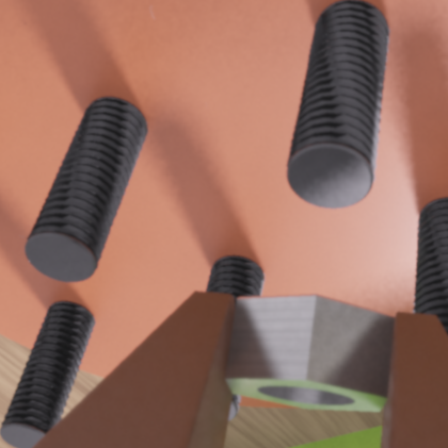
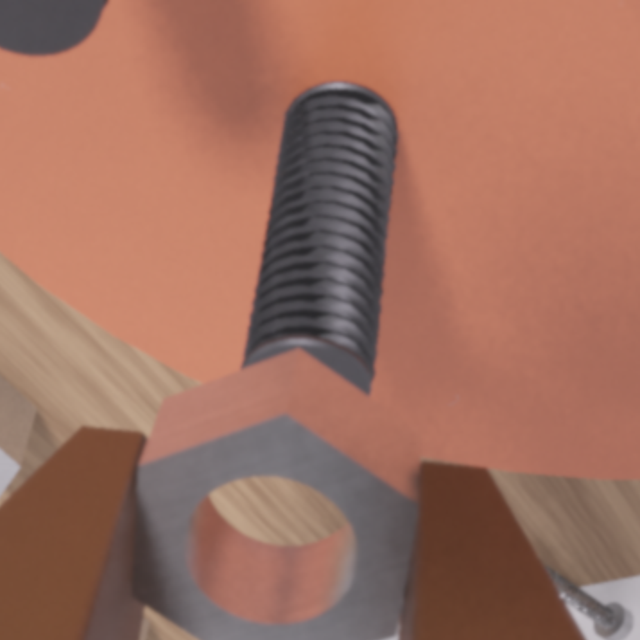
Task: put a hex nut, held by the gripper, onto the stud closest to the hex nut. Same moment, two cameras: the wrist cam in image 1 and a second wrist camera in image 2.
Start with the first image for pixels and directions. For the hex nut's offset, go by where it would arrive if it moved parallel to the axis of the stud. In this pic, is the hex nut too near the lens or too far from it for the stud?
Too far
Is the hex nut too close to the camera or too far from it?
Too far
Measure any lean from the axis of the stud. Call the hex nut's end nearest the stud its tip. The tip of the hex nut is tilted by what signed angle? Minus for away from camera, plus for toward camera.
+24°
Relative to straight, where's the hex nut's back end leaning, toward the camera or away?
It's leaning away from the camera.
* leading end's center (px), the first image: x=315, y=316
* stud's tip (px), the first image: x=329, y=179
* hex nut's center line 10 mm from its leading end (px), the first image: x=306, y=394
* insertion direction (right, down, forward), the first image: [0.15, -0.76, 0.63]
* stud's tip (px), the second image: x=305, y=385
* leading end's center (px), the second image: x=284, y=477
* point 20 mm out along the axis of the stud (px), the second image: x=279, y=580
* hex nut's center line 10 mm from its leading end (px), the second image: x=270, y=550
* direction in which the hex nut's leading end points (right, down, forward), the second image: [0.15, -0.48, 0.87]
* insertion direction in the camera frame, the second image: [0.15, -0.79, 0.60]
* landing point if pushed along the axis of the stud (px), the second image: x=306, y=318
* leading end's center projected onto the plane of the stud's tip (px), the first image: x=328, y=225
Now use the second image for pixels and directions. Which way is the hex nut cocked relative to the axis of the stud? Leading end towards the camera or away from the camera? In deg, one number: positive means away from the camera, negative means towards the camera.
24
